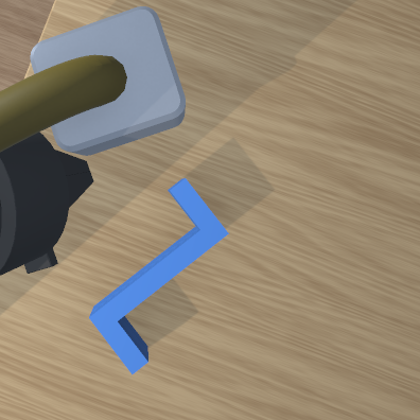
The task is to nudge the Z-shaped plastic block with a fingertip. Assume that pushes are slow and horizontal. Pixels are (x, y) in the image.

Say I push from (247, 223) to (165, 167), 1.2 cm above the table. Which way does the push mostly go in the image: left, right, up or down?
left

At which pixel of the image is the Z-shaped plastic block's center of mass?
(158, 271)

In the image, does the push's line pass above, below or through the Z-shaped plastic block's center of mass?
Above it

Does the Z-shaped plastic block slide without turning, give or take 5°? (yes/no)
no
